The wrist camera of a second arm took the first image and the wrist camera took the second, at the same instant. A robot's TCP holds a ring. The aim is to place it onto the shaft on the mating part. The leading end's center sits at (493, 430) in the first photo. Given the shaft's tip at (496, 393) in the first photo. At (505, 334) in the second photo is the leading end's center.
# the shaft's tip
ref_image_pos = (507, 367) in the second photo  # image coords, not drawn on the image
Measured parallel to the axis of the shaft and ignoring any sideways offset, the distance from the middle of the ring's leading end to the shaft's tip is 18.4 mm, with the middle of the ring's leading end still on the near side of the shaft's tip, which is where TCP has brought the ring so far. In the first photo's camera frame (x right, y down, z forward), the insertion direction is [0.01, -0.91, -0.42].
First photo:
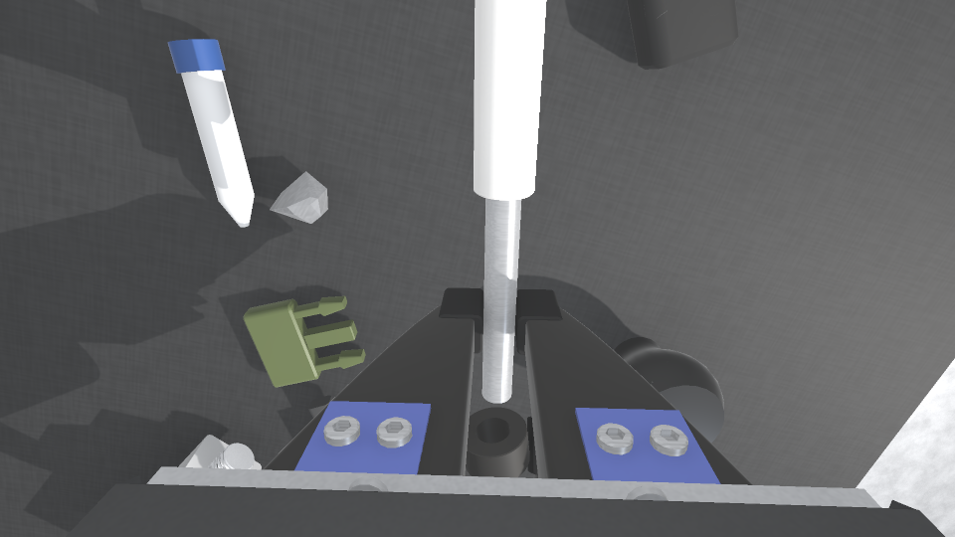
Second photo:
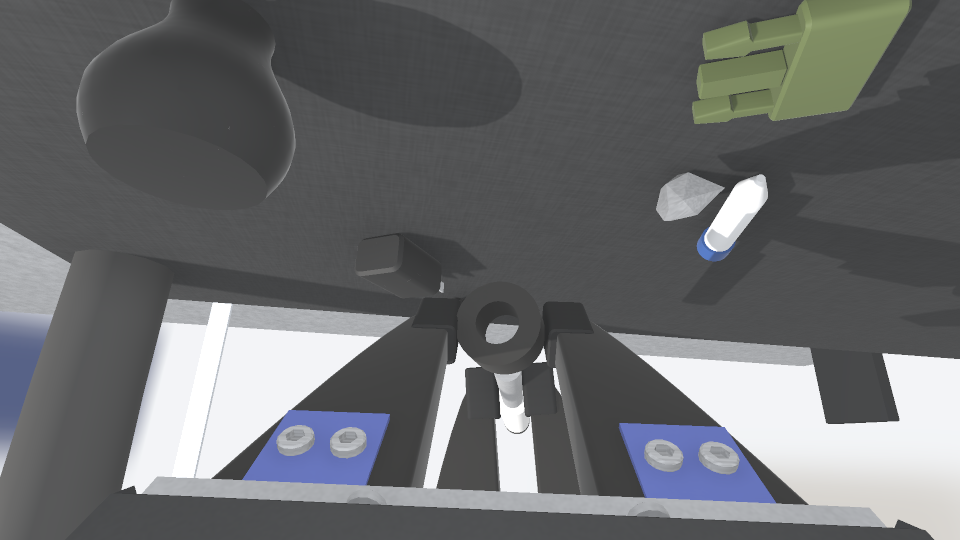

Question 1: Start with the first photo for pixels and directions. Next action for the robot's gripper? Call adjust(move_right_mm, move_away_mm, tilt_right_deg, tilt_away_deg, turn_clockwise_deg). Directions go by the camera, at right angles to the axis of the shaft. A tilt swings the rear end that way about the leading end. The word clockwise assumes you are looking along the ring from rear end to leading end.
adjust(0.8, -4.8, -8, -1, 0)
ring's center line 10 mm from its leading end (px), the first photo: (496, 453)
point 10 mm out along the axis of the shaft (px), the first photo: (495, 420)
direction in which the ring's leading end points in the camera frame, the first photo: [-0.13, -0.90, -0.42]
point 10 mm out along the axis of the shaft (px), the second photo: (505, 359)
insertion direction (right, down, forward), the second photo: [0.09, 0.40, 0.91]
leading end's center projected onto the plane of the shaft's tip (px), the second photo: (508, 351)
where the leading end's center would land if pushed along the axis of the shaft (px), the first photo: (494, 382)
